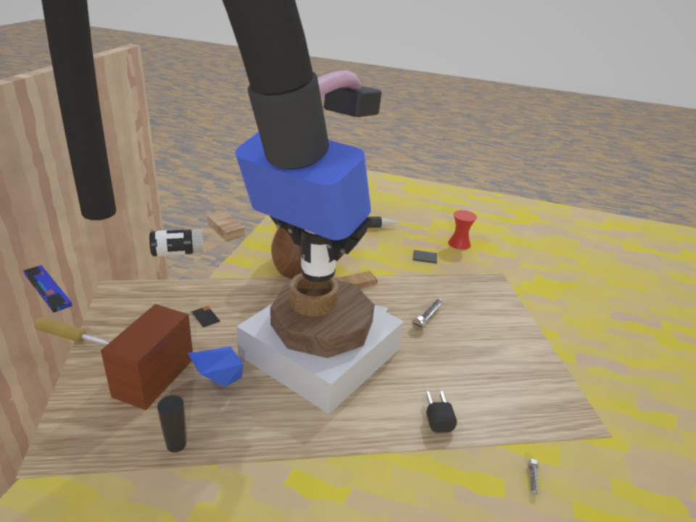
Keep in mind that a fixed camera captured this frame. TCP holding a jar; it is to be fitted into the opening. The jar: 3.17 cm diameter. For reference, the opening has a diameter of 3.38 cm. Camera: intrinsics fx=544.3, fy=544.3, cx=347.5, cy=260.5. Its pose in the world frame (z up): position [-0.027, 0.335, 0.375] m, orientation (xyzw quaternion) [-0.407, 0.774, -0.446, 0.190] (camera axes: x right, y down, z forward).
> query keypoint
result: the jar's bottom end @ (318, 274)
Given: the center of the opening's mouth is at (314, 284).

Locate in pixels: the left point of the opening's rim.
(296, 283)

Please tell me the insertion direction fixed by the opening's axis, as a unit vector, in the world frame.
[0.00, 0.00, -1.00]

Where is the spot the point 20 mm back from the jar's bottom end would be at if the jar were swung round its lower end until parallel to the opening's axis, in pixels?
(319, 256)

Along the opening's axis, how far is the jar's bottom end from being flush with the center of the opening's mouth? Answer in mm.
10.3 mm

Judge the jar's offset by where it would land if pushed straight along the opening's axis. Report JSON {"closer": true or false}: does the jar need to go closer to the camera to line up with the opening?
{"closer": true}

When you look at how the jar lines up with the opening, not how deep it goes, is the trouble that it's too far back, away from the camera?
Yes

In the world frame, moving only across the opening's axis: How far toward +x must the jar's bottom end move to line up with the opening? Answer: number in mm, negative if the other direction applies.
-0.5

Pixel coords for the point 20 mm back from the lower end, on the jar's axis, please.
(318, 255)

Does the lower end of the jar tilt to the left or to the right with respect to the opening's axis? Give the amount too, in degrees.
1.5° right

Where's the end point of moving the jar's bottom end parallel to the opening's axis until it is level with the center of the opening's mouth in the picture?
(317, 283)

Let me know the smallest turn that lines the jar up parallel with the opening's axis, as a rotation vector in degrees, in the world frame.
[0, -2, 0]

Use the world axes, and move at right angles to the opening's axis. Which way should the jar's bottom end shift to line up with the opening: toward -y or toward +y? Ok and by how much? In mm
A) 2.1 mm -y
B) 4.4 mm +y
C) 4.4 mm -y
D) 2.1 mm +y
B
